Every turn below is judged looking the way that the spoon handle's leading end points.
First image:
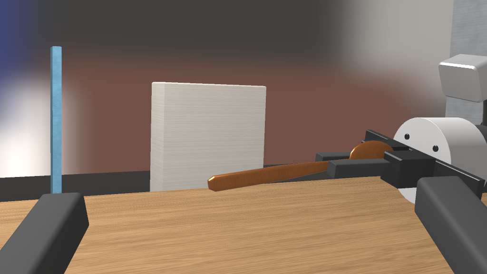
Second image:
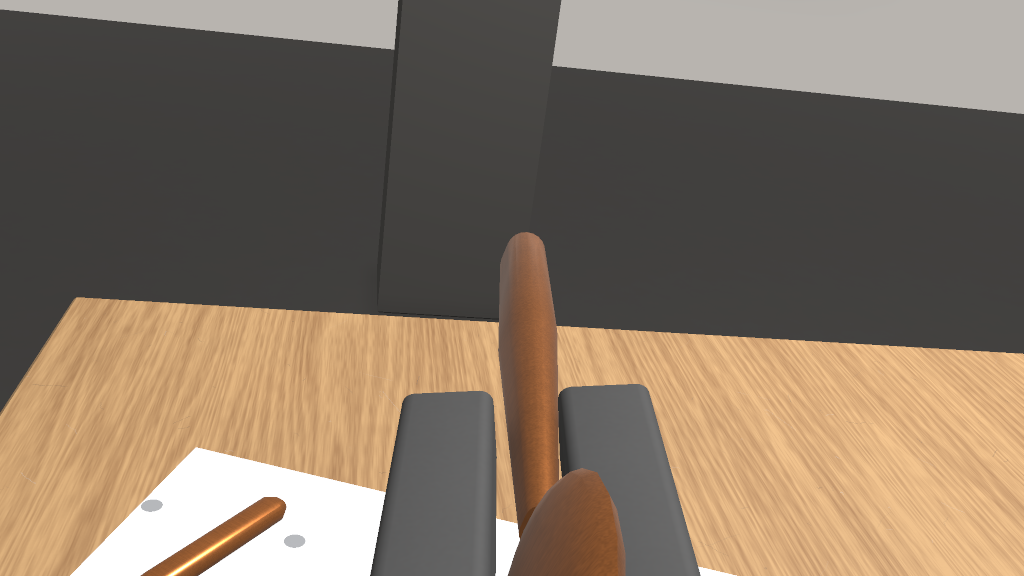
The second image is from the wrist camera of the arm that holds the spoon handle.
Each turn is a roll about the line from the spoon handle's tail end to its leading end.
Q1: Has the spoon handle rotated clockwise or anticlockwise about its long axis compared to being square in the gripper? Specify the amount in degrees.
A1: clockwise, 25°
